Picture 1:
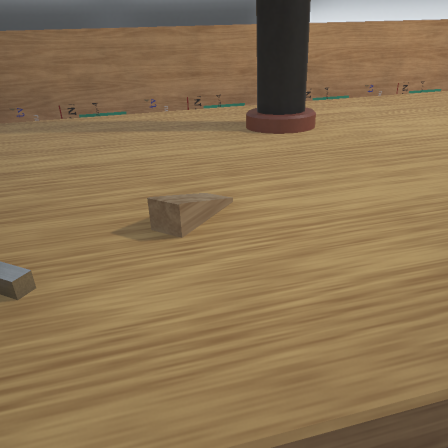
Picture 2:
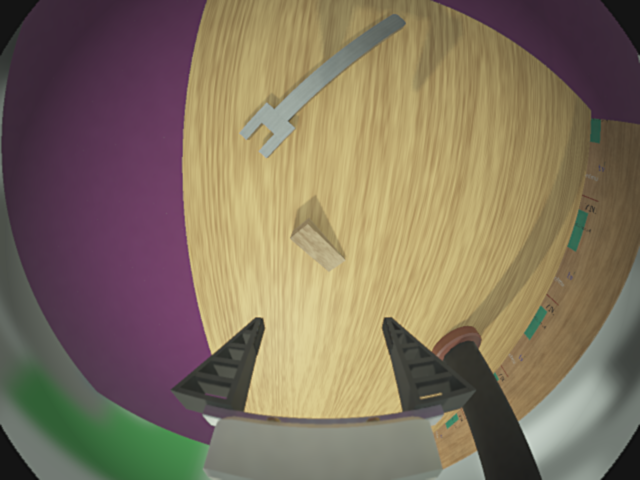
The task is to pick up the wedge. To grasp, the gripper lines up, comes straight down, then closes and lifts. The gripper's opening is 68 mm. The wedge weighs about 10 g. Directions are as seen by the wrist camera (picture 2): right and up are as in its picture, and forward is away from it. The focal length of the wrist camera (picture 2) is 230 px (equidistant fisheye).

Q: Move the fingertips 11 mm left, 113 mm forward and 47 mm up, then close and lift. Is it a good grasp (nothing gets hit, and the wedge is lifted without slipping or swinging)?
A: Yes.

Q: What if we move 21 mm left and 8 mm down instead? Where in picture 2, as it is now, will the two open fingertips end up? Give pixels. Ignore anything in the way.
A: [232, 332] and [346, 336]

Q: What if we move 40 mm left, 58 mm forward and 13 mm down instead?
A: [236, 310] and [315, 313]

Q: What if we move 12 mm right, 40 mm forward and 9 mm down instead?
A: [292, 316] and [383, 315]
